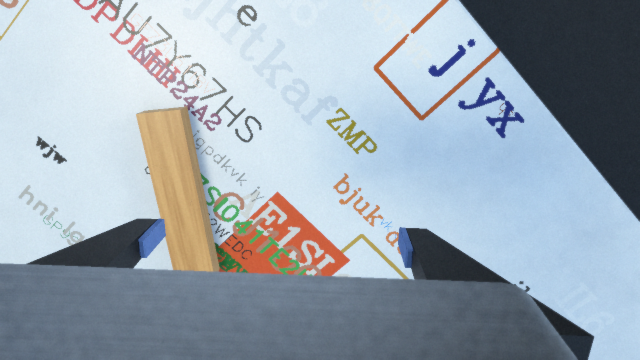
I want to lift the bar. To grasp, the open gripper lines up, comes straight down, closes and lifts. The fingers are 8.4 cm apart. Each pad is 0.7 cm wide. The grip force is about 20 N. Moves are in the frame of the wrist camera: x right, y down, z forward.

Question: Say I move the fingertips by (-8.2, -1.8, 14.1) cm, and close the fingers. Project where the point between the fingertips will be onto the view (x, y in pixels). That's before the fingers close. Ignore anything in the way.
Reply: (181, 181)

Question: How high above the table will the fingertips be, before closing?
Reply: 0.4 cm

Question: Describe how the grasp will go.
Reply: It's held firmly, and lifts cleanly.
